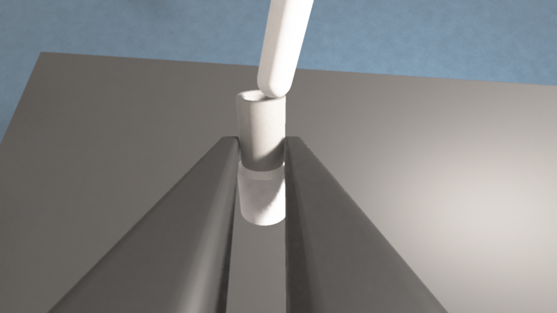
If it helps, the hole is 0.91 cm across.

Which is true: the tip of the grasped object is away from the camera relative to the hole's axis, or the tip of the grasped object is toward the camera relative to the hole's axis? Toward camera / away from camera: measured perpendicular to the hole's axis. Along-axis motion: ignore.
toward

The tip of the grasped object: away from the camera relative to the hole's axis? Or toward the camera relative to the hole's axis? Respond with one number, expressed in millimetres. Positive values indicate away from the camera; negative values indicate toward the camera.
-6

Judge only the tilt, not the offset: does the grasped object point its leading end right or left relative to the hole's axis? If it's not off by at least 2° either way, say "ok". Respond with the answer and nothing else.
left

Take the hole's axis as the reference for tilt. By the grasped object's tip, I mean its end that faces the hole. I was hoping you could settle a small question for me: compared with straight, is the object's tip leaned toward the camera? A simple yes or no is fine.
No

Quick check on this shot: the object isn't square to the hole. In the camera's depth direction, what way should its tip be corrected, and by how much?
Toward the camera, 7°

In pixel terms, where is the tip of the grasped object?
[270, 96]

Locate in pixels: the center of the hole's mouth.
[260, 95]

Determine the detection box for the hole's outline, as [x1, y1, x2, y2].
[243, 91, 277, 99]

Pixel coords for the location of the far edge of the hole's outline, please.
[260, 91]

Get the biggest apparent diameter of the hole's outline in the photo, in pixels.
33 px

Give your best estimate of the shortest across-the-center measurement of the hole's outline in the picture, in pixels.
8 px

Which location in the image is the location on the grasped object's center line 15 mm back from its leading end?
[285, 29]

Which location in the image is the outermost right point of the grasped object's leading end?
[278, 97]

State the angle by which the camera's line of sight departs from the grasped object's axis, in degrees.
70°

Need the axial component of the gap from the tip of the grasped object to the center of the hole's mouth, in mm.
1 mm

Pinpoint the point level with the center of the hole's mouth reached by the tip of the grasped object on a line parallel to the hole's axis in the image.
[270, 101]
